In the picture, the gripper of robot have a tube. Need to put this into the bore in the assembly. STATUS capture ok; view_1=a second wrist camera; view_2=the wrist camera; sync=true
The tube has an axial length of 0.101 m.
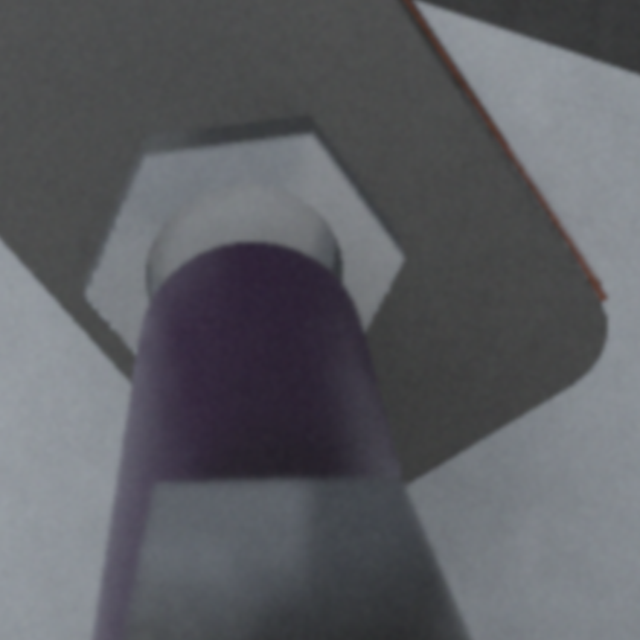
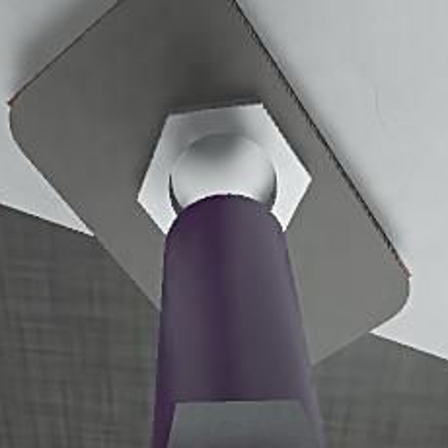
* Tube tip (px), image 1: (251, 350)
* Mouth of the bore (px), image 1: (244, 278)
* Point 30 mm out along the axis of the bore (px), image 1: (253, 372)
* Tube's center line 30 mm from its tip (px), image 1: (255, 443)
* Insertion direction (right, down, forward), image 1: [-0.01, -0.54, 0.84]
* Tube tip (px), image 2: (225, 250)
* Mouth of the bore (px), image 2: (222, 189)
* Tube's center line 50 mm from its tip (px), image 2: (233, 377)
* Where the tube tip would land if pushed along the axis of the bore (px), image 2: (224, 207)
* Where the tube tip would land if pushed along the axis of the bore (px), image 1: (241, 247)
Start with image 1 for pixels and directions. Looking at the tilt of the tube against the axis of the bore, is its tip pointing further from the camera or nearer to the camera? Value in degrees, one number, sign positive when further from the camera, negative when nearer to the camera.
7.9
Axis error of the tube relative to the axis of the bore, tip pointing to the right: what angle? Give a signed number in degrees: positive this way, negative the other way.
0.9
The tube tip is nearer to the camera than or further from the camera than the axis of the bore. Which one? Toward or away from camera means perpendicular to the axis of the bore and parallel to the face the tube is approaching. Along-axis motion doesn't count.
Nearer
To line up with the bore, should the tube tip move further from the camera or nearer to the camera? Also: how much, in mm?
Further, 5.2 mm
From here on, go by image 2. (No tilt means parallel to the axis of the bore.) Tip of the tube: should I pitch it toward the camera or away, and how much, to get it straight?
Away, 7.8°
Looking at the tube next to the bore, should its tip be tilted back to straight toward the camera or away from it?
Its tip should be tilted back away from the camera.
